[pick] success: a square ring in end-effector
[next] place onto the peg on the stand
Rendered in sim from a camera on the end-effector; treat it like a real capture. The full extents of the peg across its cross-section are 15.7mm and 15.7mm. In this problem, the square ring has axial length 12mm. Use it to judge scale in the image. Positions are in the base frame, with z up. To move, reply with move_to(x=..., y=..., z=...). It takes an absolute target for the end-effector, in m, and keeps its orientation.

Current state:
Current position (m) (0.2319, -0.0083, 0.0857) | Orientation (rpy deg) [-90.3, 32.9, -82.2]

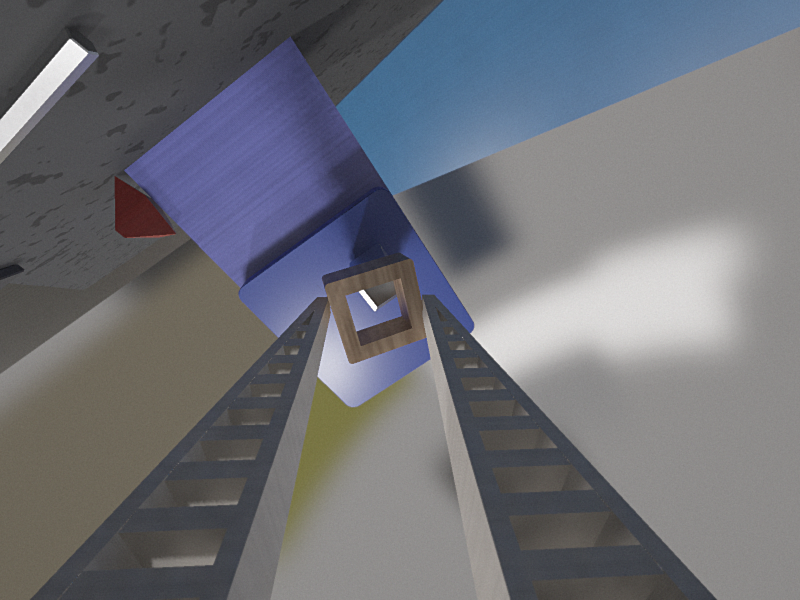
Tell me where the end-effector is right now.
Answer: (0.2319, -0.0083, 0.0857)

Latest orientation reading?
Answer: [-90.3, 32.9, -82.2]

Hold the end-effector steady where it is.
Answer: move_to(x=0.2319, y=-0.0083, z=0.0857)
